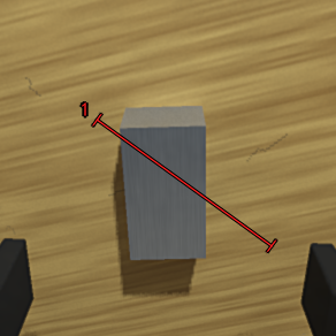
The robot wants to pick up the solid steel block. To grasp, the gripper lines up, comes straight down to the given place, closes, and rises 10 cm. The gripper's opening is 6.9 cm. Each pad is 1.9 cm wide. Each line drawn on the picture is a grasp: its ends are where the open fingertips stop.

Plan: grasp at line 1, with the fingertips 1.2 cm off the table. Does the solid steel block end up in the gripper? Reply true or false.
true
